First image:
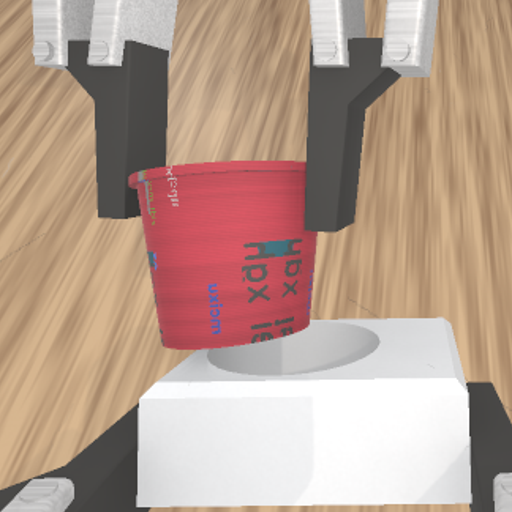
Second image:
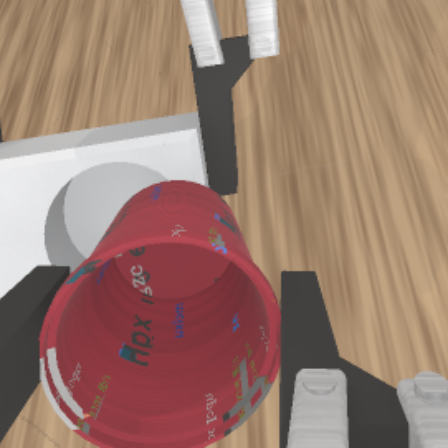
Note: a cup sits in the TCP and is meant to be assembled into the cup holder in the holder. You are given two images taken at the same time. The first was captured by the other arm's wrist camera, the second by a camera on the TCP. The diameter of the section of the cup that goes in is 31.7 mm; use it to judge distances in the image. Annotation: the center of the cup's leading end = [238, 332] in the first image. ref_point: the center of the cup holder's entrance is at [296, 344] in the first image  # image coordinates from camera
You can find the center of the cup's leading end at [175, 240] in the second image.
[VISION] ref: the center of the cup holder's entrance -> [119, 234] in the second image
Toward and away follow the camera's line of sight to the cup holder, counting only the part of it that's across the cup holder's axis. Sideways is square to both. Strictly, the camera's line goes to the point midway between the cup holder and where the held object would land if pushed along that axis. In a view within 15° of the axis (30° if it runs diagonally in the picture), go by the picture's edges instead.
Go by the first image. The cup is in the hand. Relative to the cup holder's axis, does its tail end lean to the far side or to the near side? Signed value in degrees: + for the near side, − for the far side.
-6

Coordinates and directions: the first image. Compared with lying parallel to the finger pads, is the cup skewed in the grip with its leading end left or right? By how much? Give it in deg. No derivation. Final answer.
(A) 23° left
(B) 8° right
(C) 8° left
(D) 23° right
B

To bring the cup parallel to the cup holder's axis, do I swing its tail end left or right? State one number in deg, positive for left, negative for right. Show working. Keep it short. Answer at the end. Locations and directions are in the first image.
Leading end at [238, 332]
30 mm back along its center line: [234, 200]
If it were straight, that would be at [239, 199]
The difference has a component of 5.1 px left
At about 4.49 px/mm, that's 5.1 / 4.49 = 1.1 mm
Its tail end leans asin(1.1 / 30) = 2° that way, so its leading end points right
So: -2

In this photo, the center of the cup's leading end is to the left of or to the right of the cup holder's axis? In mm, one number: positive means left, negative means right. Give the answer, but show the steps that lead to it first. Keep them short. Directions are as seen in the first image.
Leading end at [238, 332], cup holder at [296, 344]
Gap along the axis ≈ 1.9 mm
Pushed straight in, it lands at [238, 340]
Its miss has a component of 57.8 px left
Scale that way ≈ 4.65 px/mm
Offset = 57.8 / 4.65 = 12.4 mm
So: 12.4

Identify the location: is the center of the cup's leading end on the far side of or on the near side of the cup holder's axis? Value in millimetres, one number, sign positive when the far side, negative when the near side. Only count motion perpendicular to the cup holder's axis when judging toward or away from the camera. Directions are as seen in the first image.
6.8

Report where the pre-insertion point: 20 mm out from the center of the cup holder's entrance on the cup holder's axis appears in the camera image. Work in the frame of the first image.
[295, 252]

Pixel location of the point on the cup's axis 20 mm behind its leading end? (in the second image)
[169, 292]

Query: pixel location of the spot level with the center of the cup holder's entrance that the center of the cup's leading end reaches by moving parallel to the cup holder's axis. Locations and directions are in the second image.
[176, 237]
